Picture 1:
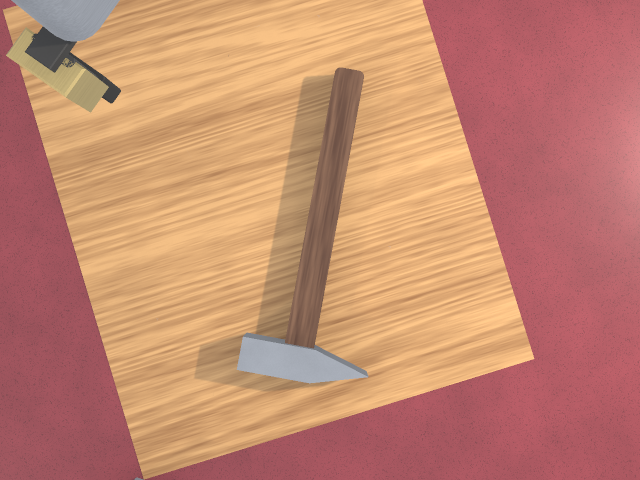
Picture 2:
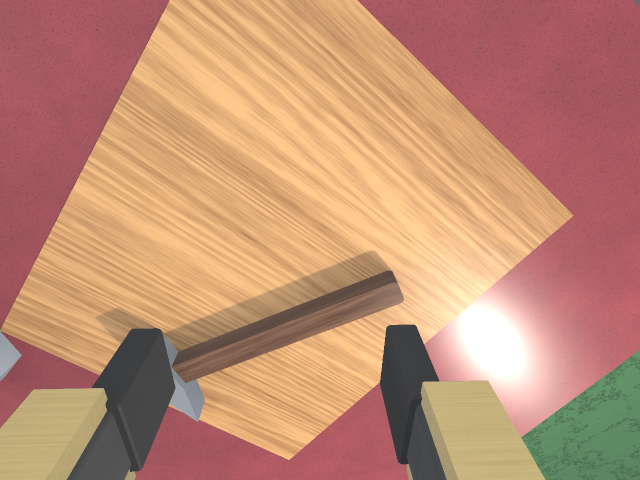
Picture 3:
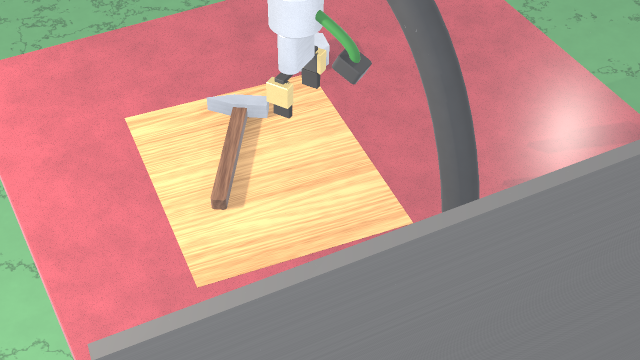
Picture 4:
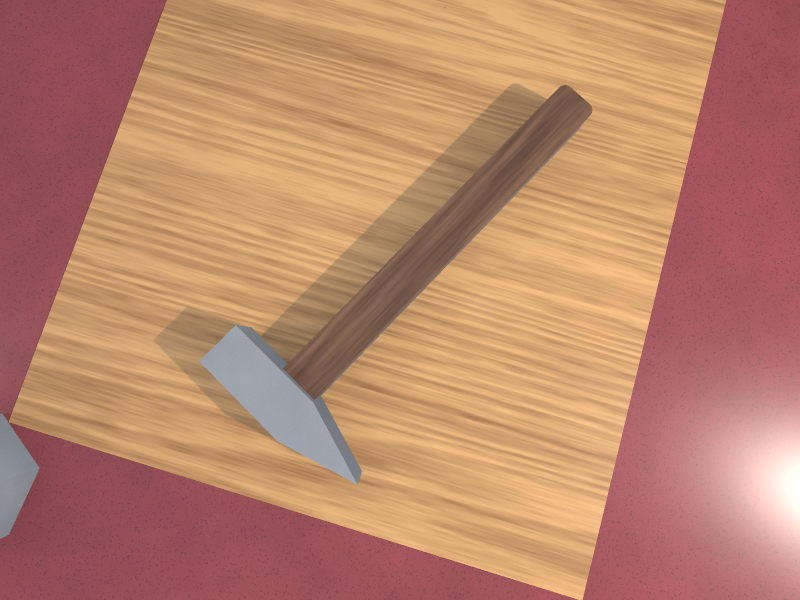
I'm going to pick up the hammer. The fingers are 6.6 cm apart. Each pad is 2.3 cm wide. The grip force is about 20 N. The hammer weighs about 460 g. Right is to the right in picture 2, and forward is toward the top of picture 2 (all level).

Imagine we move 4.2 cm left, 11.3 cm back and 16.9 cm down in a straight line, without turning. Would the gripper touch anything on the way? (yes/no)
yes
